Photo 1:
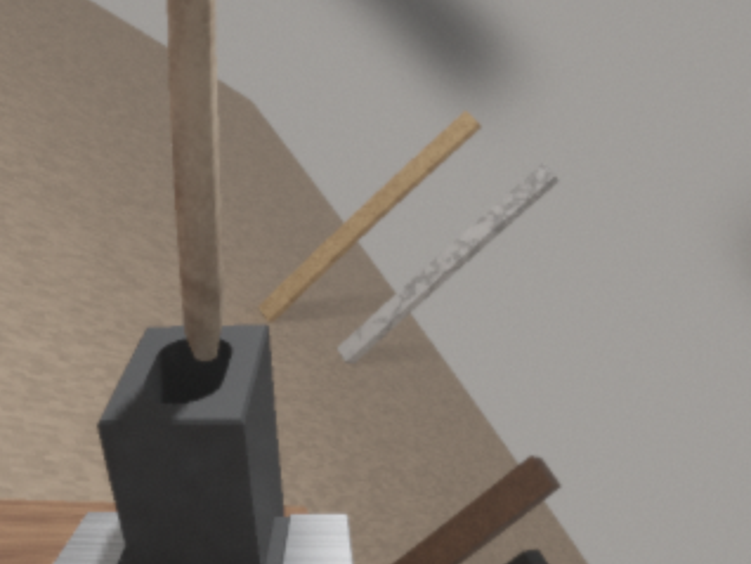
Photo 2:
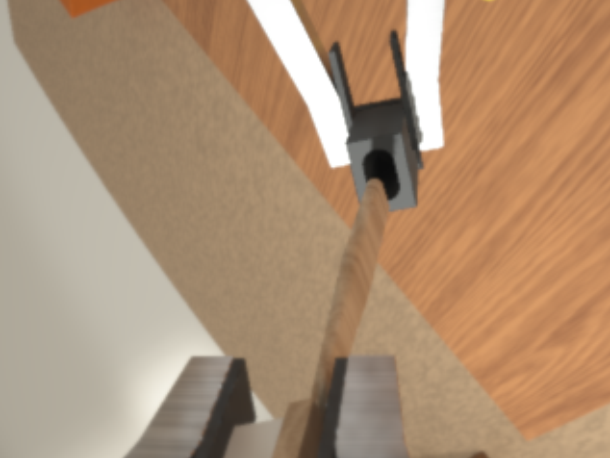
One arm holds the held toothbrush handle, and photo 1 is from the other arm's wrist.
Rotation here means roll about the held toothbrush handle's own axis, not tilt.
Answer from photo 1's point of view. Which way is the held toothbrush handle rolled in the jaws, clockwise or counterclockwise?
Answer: counterclockwise
